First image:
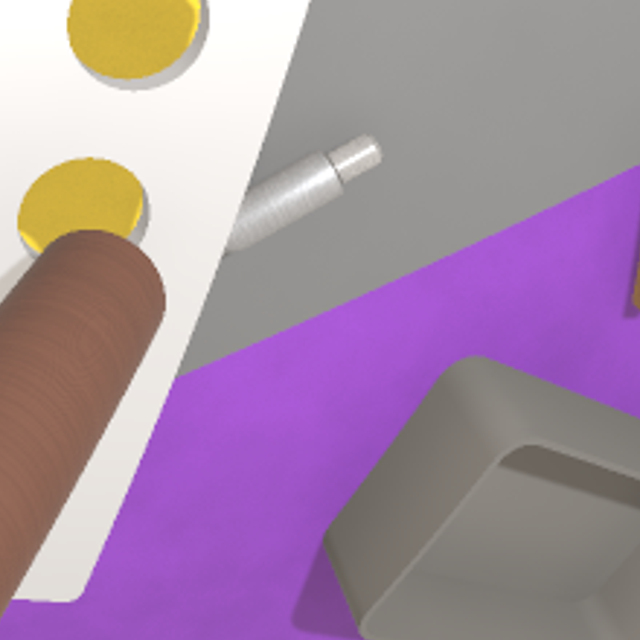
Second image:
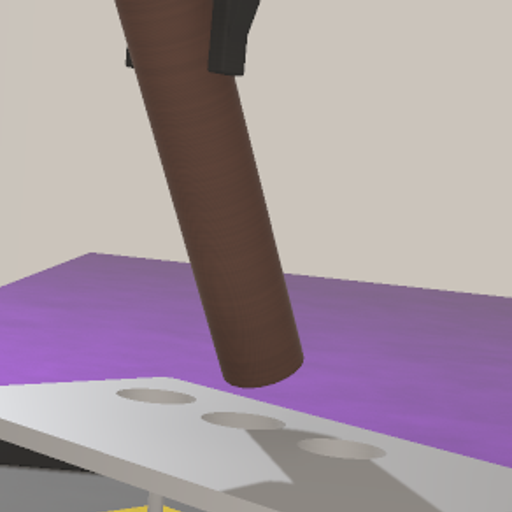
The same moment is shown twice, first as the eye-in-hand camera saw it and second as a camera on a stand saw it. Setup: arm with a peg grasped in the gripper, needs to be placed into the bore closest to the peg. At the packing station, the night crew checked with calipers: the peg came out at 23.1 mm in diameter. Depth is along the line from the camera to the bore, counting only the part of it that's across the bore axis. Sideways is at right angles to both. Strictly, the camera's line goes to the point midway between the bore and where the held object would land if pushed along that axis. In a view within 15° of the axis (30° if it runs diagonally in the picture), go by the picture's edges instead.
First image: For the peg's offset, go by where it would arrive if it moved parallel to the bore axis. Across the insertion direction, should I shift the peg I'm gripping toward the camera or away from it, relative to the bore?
I should shift it toward the camera.
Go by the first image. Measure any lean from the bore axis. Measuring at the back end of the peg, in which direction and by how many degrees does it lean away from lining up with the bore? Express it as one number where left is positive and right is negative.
+24.6°
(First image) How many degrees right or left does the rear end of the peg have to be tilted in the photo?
24.6° right.
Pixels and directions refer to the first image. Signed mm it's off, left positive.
2.2 mm
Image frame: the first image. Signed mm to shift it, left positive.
-2.2 mm
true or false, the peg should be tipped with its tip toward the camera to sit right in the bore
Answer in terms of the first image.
true
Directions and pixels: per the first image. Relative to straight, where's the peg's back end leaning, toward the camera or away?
It's leaning toward the camera.
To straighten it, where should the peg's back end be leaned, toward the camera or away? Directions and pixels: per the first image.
It should be leaned away from the camera.
